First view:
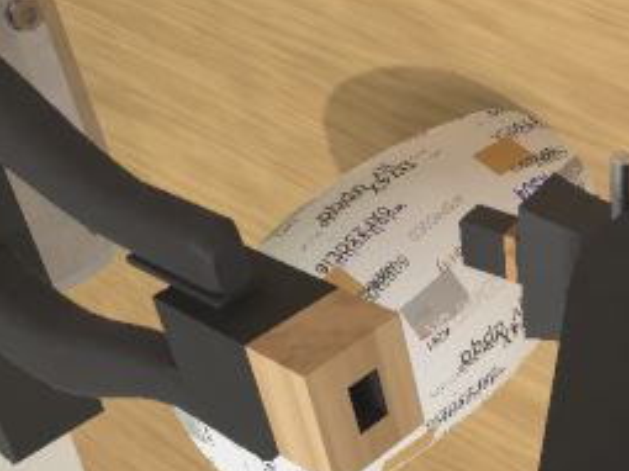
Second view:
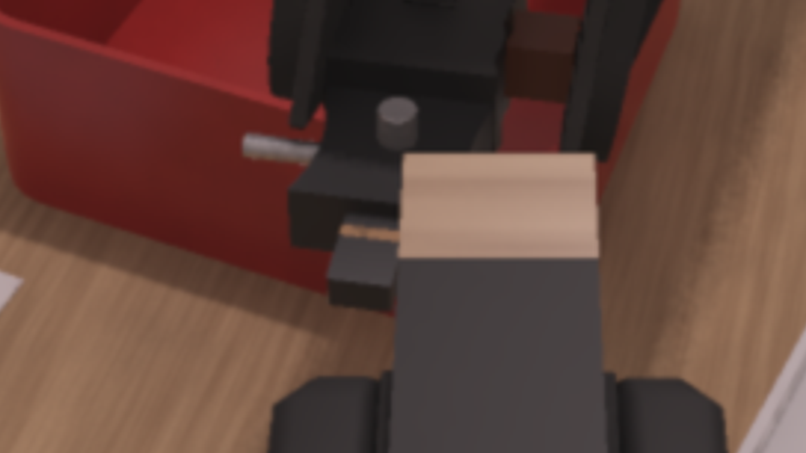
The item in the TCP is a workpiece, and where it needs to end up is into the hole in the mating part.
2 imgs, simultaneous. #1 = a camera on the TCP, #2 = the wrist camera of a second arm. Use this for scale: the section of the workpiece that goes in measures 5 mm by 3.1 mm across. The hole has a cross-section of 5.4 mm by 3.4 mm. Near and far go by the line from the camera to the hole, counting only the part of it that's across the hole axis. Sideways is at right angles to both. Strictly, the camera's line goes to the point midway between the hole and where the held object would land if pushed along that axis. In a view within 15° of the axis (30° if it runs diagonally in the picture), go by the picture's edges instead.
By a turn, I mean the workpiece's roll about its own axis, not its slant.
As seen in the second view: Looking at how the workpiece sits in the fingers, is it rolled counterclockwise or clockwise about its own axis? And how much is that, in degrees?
6° counterclockwise
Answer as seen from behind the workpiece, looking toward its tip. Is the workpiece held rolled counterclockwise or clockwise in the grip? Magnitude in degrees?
6° clockwise
